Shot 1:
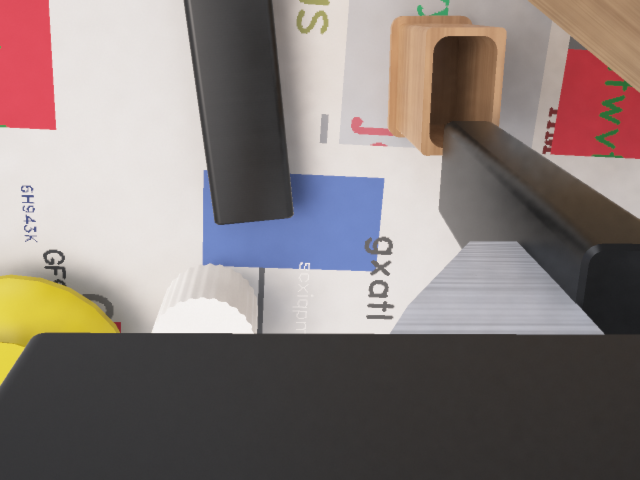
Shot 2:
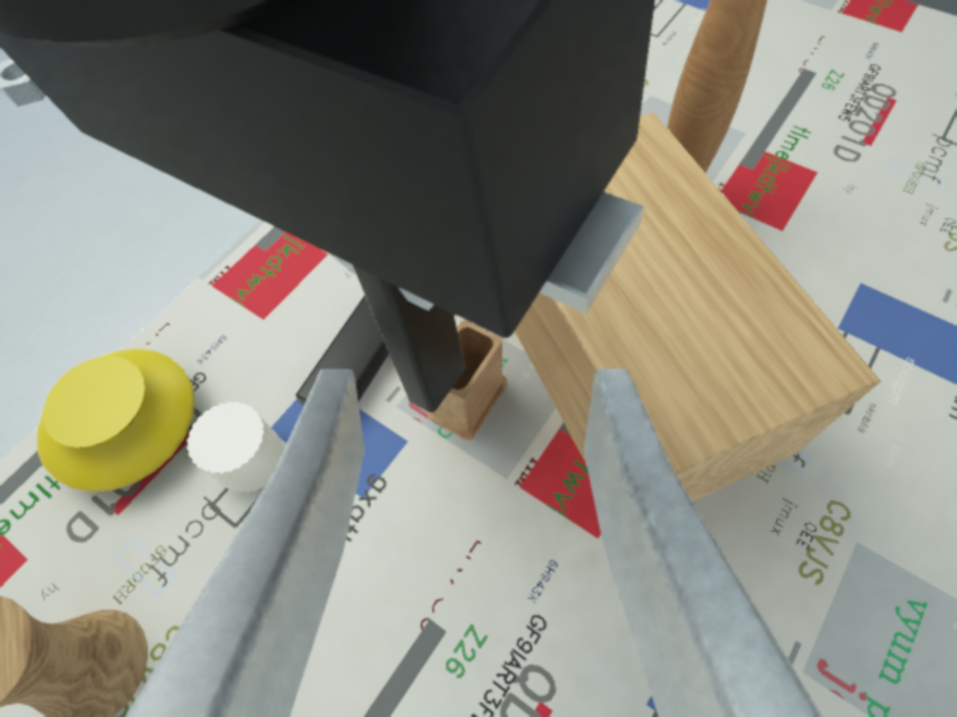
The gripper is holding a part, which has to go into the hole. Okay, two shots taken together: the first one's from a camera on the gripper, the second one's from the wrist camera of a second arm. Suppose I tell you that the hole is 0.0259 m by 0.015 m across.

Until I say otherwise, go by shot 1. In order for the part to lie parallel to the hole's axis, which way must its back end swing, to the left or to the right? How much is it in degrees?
4 deg right
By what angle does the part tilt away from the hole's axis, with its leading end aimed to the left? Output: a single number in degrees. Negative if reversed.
-4
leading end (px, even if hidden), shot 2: (437, 383)
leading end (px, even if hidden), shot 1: (466, 169)
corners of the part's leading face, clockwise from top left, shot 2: (441, 354), (465, 367), (432, 413), (408, 400)
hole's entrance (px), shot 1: (462, 93)
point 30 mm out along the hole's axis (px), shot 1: (503, 112)
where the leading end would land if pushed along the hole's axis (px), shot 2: (439, 391)
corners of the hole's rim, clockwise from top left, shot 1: (434, 35), (498, 35), (489, 147), (428, 148)
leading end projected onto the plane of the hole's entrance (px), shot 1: (458, 163)
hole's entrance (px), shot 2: (462, 357)
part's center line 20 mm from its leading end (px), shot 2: (428, 355)
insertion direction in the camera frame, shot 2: [0.05, 0.47, 0.88]
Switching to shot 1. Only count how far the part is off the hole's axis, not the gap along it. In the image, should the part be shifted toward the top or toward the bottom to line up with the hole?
Toward the top
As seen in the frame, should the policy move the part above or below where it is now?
Above
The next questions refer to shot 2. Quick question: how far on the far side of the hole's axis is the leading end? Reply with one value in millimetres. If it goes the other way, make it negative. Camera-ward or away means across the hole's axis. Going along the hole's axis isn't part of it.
-13
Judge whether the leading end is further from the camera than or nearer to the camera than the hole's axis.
nearer
